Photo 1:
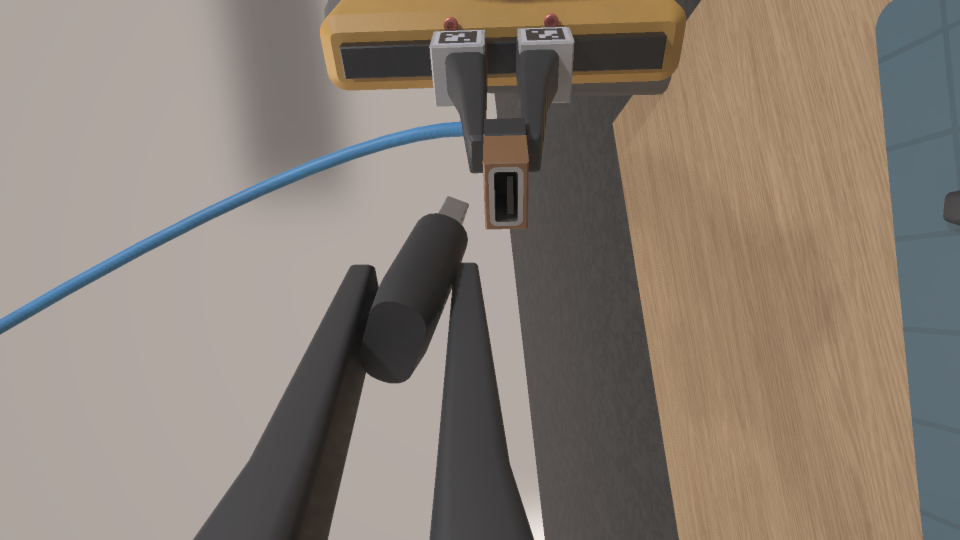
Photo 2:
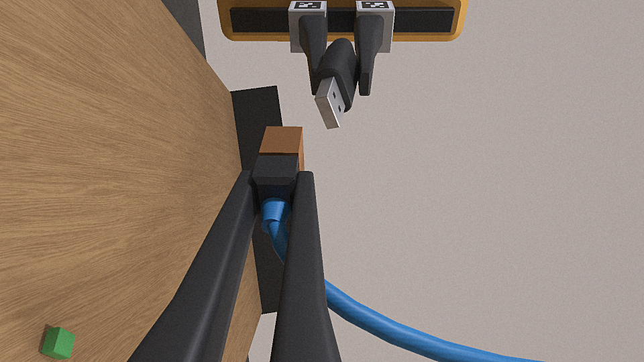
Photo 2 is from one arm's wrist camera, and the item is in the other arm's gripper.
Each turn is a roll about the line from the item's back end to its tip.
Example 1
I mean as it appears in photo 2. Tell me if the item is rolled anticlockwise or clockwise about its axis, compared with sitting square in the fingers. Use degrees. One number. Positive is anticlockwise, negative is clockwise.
20
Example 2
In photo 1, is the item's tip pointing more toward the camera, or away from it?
Away
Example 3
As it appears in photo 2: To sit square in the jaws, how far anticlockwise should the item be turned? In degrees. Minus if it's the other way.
-20
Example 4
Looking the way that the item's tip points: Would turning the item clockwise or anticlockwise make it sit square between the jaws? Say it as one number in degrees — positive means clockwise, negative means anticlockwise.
-20
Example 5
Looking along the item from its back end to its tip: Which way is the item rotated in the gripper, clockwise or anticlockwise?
Clockwise
